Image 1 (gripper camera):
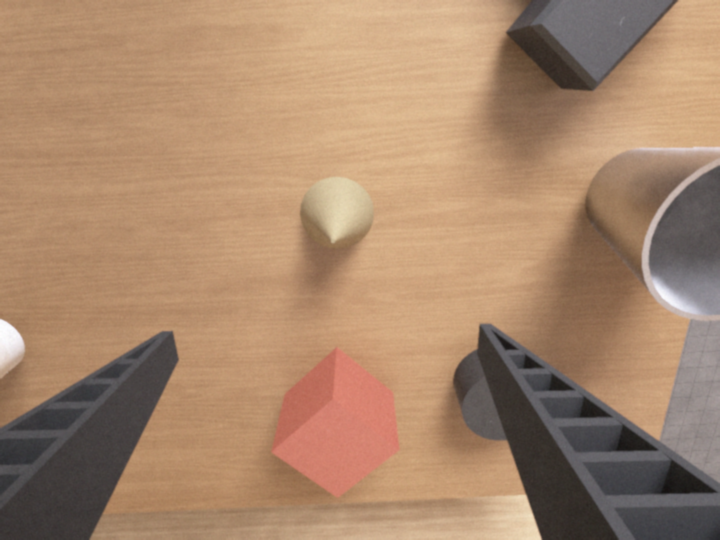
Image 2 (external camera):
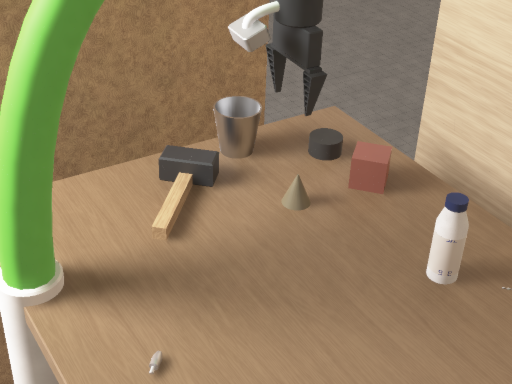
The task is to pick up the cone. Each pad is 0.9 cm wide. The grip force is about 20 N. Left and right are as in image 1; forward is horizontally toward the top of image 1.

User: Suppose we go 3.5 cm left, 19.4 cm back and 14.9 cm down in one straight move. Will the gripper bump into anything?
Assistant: Yes.
